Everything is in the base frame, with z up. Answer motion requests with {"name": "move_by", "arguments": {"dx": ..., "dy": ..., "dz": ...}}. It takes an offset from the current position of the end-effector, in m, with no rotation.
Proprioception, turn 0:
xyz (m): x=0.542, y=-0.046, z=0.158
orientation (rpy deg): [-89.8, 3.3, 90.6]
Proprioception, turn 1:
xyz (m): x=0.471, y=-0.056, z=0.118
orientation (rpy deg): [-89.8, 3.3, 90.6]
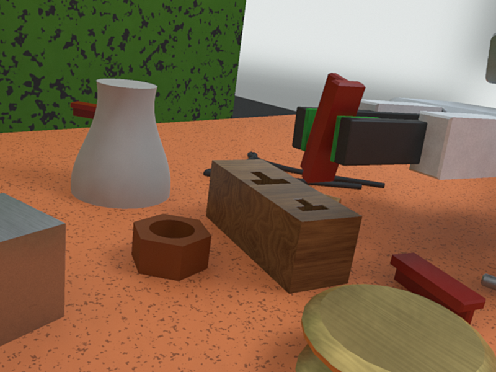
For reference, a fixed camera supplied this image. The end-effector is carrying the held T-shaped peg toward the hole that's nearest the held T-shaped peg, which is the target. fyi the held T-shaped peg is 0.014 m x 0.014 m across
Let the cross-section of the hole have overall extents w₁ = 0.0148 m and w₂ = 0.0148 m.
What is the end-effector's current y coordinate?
-0.056 m
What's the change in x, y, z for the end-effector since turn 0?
x=-0.071, y=-0.010, z=-0.040
